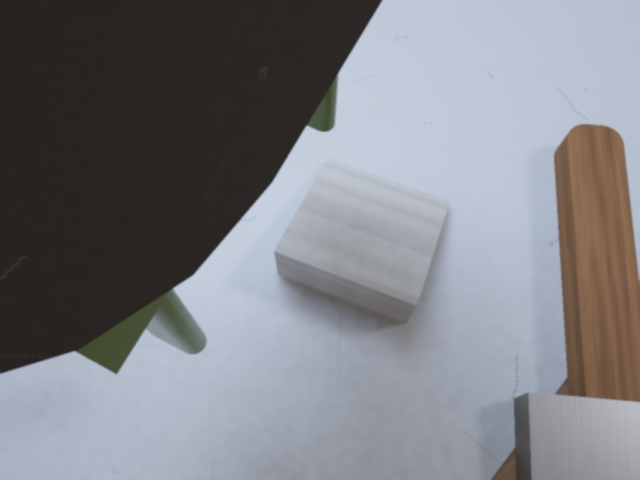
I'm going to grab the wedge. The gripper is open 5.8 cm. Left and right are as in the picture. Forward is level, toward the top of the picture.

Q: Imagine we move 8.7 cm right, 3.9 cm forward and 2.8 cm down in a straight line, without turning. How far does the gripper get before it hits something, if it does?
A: All the way
